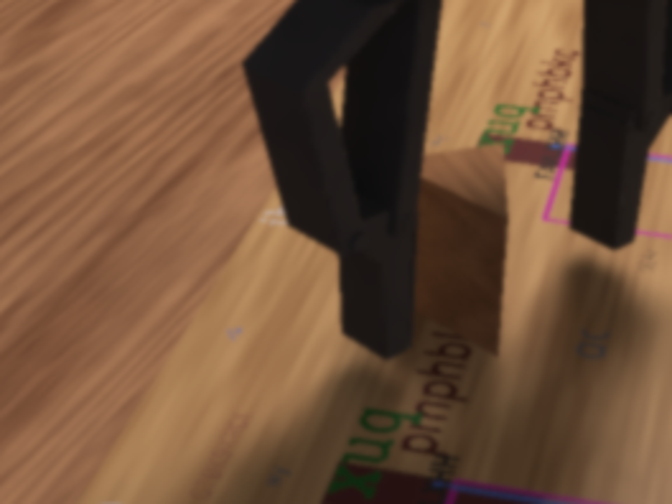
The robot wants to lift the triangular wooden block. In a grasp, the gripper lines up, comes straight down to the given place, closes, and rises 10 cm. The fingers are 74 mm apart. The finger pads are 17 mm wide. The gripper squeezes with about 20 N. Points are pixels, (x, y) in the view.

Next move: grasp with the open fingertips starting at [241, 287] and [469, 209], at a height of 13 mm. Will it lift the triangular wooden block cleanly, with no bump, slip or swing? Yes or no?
No
